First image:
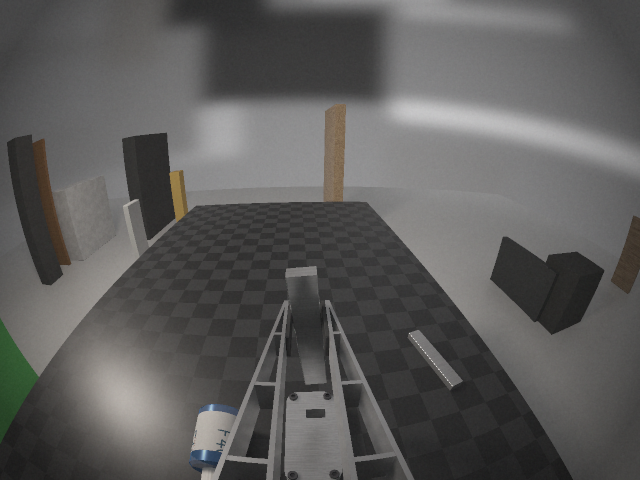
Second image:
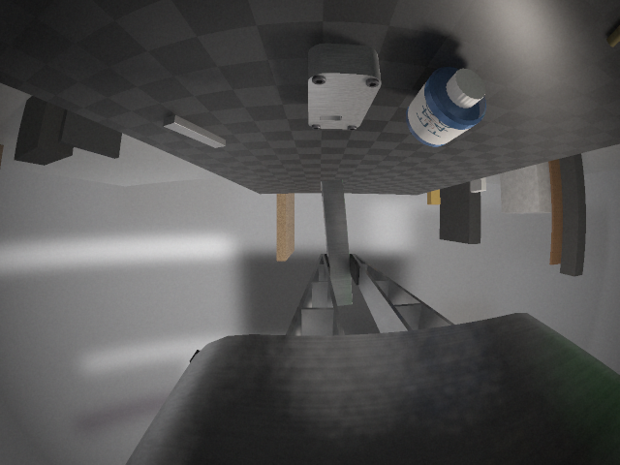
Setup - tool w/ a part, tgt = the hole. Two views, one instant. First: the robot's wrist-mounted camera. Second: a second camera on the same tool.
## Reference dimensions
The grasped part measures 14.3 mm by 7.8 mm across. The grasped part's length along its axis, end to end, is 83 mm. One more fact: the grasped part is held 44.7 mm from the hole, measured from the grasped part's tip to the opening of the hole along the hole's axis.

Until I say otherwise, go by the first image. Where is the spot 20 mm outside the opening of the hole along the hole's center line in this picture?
[315, 400]
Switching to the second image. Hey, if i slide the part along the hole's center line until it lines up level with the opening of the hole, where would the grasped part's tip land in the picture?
[330, 119]
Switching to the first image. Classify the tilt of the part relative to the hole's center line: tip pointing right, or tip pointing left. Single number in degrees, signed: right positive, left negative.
5
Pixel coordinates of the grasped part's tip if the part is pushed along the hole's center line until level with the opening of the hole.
[315, 411]
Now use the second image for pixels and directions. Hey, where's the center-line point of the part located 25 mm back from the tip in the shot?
[335, 218]
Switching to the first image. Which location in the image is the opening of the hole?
[315, 413]
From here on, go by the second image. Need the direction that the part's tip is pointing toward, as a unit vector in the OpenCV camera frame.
[-0.09, -1.00, -0.03]
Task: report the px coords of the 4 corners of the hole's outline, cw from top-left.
[320, 115], [342, 116], [340, 120], [320, 120]
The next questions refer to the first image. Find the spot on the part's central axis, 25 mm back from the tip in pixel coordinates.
[312, 355]
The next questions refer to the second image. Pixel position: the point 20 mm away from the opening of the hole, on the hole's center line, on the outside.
[331, 145]
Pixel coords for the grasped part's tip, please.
[331, 181]
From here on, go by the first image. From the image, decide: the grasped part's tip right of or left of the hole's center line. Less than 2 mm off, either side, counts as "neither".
neither
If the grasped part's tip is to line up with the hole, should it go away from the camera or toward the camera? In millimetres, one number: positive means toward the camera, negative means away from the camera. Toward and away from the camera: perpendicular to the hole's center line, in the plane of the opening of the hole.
2.2
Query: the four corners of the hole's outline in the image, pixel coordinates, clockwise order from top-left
[305, 409], [325, 408], [325, 417], [306, 418]
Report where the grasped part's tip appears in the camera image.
[315, 379]
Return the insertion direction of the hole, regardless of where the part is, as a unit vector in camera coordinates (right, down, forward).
[-0.02, 0.92, 0.40]
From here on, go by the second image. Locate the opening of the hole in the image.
[330, 118]
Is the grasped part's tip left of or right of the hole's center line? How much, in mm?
left, 0.2 mm
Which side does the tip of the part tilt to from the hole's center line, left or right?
left
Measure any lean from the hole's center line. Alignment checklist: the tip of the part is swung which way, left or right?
left
